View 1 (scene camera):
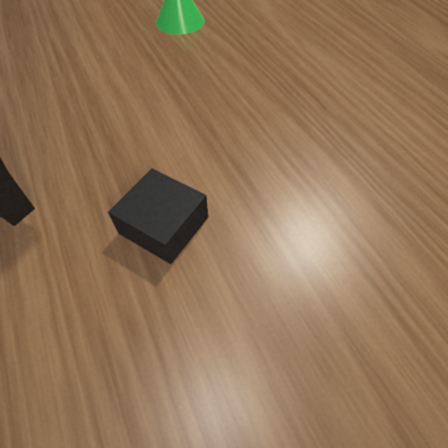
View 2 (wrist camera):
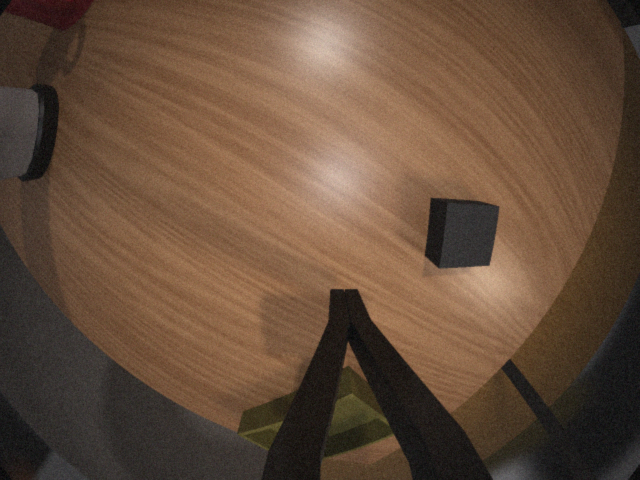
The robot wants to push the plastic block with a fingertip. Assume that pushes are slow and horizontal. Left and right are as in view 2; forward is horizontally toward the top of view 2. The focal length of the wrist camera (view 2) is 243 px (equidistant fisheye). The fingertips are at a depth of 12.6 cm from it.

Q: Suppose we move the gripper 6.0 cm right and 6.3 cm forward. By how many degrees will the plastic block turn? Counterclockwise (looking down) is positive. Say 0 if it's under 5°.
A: -37

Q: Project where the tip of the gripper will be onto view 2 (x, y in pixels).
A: [461, 183]
